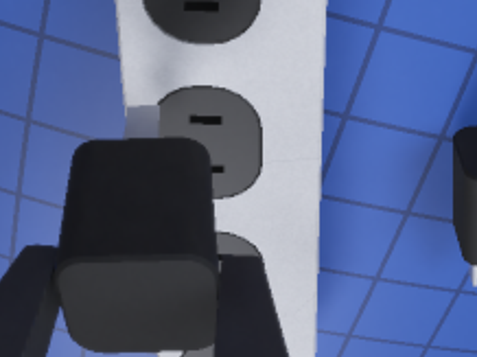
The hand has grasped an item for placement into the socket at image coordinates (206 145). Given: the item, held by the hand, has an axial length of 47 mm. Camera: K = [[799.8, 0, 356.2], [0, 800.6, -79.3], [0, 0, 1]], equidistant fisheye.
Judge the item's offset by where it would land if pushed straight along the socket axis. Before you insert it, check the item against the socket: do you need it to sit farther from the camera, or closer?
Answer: Farther

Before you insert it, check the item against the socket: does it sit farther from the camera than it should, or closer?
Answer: Closer

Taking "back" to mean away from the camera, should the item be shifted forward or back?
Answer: back

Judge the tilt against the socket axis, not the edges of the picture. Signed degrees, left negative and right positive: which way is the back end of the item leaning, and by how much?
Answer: +7°

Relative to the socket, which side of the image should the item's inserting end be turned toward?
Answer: Right

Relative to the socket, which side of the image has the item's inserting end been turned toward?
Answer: Left

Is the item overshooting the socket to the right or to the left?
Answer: left

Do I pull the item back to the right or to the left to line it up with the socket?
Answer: right
